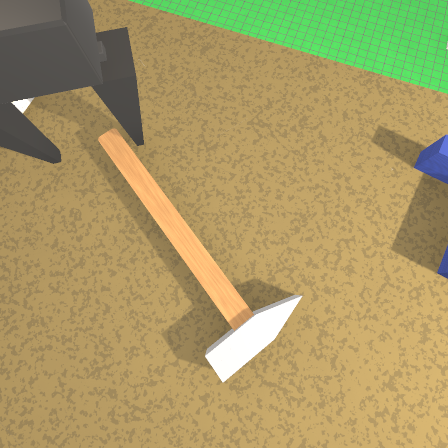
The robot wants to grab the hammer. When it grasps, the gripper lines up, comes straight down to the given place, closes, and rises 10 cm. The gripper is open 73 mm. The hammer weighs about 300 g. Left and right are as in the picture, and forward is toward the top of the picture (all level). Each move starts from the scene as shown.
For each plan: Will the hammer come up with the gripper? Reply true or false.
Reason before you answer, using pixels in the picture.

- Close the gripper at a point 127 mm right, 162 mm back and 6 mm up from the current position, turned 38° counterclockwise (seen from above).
Open fingertips: (202, 370) and (260, 292)
Their height above the table: 14 mm
Way in: clear.
The fingers overlap it by 8 mm from their tips.
Width at the pads: 52 mm
Once gripped, the pads press on it about 15° from head-on.
Weight: about 300 g
Center of mass: (237, 318), 12 mm horizontally from the middle of where it's gripped
The pads can hold that.
Answer: true

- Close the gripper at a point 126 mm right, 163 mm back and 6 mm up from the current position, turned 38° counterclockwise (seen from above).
Open fingertips: (201, 371) and (259, 294)
Their height above the table: 14 mm
Way in: clear.
The fingers overlap it by 8 mm from their tips.
Width at the pads: 52 mm
Once gripped, the pads press on it about 15° from head-on.
Weight: about 300 g
Center of mass: (237, 318), 13 mm horizontally from the middle of where it's gripped
The pads can hold that.
Answer: true
